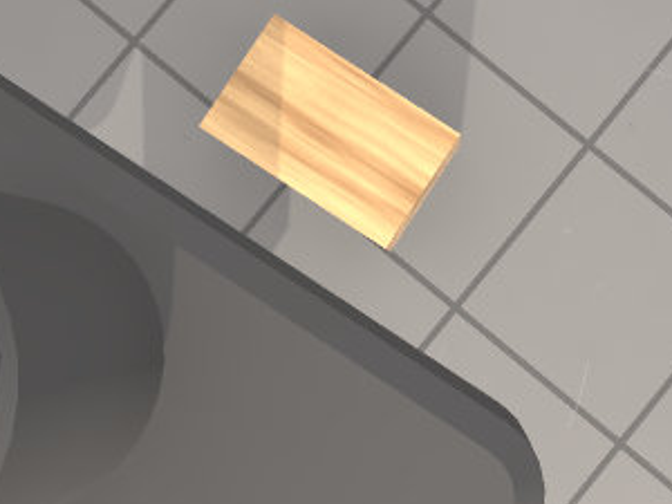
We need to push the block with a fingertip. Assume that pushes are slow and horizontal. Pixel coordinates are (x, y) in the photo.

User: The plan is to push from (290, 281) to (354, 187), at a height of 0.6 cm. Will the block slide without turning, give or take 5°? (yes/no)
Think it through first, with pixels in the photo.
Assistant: In the photo, it goes mostly up.
The center of mass is at (333, 135). Projected to the push's height, it's at (336, 138).
The push's line passes right of the center of mass.
Pushing up, right of the center of mass, turns it counterclockwise.
Answer: no
